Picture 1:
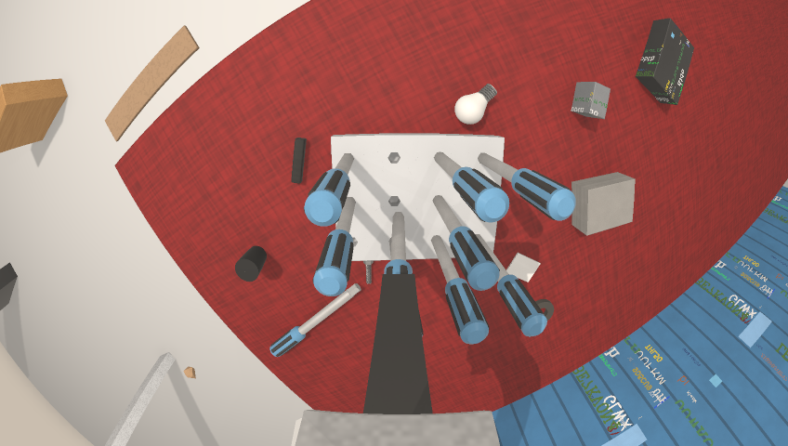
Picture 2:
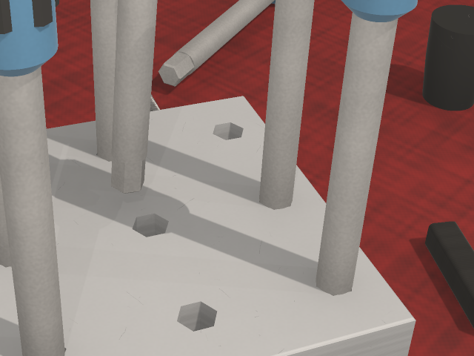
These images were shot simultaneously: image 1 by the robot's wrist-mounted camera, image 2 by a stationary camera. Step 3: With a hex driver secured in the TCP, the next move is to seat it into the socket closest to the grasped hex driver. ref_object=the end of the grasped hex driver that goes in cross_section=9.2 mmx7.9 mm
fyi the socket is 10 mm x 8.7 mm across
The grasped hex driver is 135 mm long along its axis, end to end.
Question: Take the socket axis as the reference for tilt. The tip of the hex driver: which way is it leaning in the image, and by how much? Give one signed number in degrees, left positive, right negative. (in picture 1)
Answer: -4°
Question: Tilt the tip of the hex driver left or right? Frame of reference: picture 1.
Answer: Left
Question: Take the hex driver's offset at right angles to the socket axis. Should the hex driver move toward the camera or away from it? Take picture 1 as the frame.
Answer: toward
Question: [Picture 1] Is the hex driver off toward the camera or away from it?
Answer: away
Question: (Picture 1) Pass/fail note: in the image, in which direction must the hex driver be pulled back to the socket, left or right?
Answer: Left
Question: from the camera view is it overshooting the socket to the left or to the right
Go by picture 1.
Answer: to the right
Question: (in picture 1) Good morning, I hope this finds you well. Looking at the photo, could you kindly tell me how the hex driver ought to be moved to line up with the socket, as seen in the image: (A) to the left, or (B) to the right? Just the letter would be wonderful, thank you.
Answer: A
